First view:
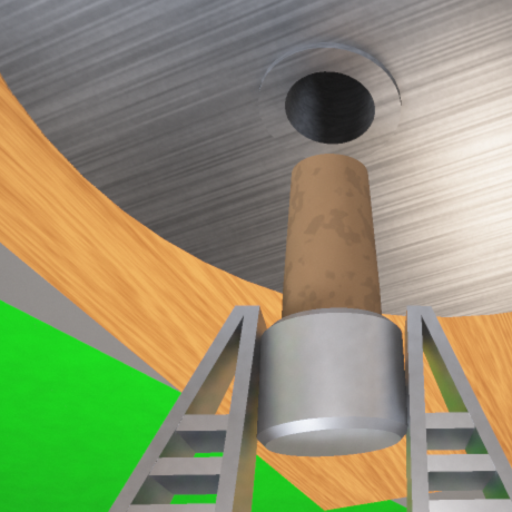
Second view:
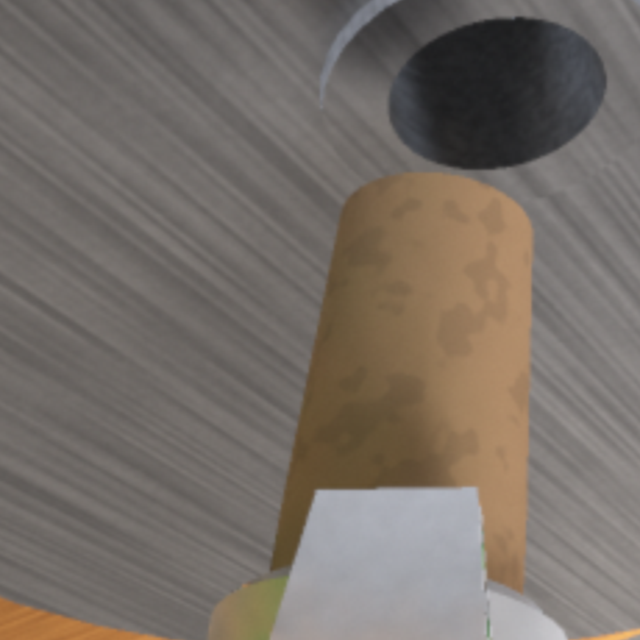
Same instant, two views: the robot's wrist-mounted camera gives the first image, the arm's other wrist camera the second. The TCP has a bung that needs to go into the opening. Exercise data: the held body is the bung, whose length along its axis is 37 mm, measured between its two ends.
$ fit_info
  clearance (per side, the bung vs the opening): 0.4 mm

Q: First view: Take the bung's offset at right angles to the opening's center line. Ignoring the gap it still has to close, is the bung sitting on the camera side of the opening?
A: No
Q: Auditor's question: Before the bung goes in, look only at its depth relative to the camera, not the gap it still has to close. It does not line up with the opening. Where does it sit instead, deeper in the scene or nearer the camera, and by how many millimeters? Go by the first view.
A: Deeper in the scene, 5.0 mm
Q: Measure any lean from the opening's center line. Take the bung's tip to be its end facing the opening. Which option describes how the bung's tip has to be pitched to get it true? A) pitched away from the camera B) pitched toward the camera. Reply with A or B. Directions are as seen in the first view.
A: A
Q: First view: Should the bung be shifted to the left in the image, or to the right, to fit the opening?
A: It should be shifted to the left.
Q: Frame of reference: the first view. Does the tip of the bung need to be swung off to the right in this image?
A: Yes.
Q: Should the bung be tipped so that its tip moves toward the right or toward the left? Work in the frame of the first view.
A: Its tip should move toward the right.
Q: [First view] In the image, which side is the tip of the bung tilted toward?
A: Left
